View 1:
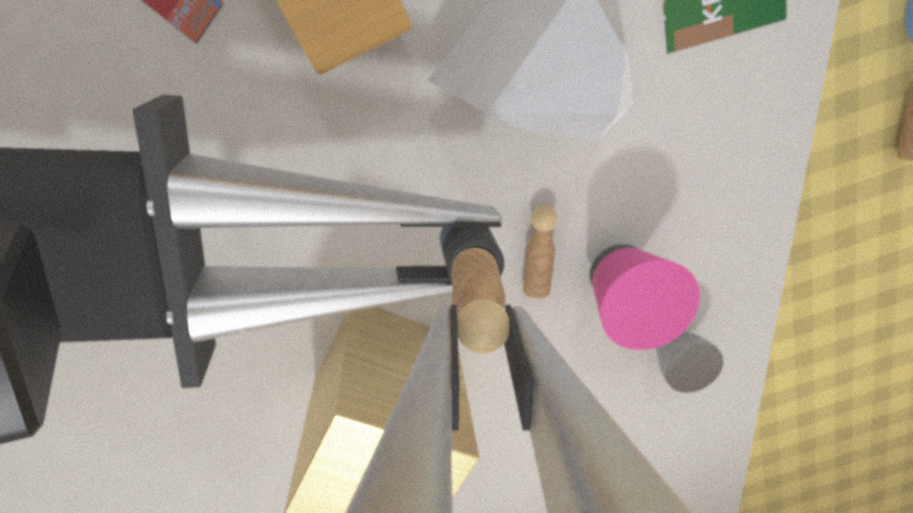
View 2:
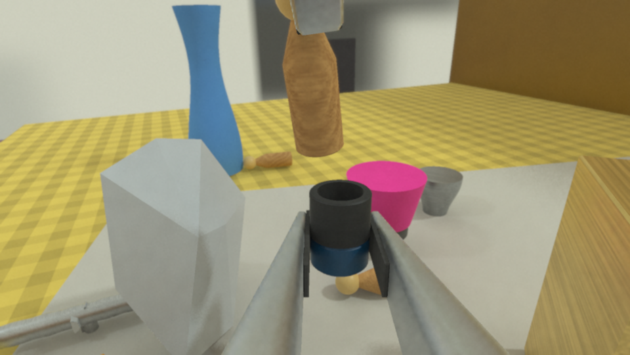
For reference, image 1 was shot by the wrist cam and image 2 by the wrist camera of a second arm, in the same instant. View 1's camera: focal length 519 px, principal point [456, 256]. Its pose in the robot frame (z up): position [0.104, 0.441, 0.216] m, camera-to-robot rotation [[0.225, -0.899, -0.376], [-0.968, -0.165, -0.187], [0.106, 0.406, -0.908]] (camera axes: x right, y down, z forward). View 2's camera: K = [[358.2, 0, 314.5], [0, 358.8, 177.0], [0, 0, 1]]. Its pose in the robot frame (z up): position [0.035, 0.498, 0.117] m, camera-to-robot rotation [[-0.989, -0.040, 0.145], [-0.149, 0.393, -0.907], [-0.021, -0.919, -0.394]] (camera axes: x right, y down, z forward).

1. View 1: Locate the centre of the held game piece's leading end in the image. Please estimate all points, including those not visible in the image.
[474, 269]

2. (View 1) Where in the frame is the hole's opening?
[476, 266]

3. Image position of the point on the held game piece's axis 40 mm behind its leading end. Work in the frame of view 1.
[483, 333]

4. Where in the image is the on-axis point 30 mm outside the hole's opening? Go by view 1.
[495, 317]

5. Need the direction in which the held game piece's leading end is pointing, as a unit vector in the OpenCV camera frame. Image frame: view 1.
[-0.01, -0.31, 0.95]

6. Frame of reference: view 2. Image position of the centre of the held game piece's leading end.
[320, 147]

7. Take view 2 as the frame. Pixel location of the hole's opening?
[340, 190]

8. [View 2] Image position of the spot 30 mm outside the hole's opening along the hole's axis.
[342, 84]

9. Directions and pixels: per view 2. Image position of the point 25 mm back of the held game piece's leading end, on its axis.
[307, 49]

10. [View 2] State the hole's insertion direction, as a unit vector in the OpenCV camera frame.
[0.01, 0.93, 0.37]

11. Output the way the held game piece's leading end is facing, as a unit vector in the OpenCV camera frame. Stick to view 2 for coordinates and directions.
[0.12, 0.87, 0.48]

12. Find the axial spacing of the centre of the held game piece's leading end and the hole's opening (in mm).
14 mm

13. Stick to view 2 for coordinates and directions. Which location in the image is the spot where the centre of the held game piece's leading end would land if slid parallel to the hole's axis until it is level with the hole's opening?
[320, 195]

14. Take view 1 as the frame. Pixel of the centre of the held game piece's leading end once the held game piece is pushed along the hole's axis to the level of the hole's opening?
[467, 248]

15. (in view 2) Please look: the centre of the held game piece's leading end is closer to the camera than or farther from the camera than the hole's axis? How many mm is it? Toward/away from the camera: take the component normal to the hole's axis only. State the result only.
closer, 4 mm

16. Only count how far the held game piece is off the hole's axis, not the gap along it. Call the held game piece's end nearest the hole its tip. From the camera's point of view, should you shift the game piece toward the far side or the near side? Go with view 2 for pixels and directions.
The far side

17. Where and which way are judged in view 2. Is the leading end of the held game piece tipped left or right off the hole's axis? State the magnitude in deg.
right, 6.1°

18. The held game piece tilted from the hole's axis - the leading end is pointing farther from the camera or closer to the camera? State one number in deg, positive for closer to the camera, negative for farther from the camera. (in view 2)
-7.5
